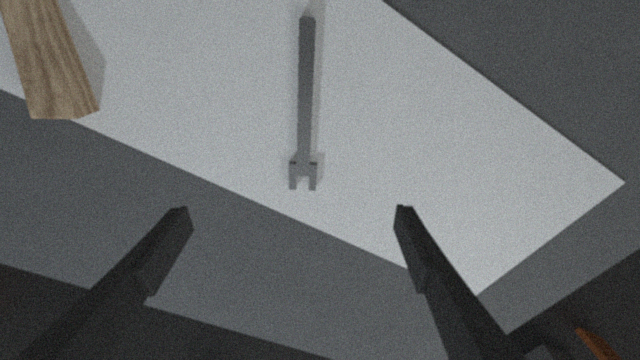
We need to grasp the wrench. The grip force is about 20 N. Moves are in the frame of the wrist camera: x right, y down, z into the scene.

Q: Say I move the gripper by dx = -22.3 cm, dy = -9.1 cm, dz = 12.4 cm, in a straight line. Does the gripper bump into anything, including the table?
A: No.

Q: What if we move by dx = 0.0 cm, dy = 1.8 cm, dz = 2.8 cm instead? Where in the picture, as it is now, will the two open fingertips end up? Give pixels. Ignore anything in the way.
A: [218, 246] and [378, 245]

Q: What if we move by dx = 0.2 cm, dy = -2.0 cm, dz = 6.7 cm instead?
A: [245, 171] and [367, 170]

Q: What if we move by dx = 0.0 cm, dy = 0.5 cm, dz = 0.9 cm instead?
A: [202, 227] and [387, 226]
